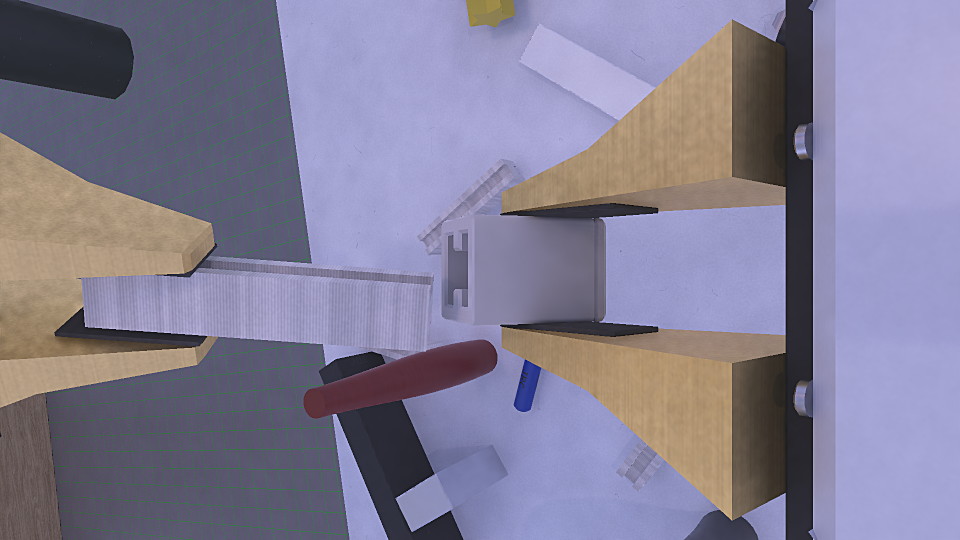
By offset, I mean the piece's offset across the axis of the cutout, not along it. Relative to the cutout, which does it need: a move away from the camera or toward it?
toward
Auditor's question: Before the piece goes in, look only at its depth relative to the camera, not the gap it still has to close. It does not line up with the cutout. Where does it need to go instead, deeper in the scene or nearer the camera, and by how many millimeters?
Nearer the camera, 3.2 mm
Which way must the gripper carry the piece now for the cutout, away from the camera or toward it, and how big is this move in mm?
Toward the camera, 3.2 mm.
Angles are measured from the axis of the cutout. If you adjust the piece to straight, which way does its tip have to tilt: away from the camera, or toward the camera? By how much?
Away from the camera, 18 degrees
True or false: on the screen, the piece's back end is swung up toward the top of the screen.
True
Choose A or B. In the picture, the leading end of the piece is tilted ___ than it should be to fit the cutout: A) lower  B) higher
A
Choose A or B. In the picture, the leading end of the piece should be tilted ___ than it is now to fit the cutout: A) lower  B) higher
B
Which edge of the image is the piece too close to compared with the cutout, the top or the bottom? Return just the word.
bottom
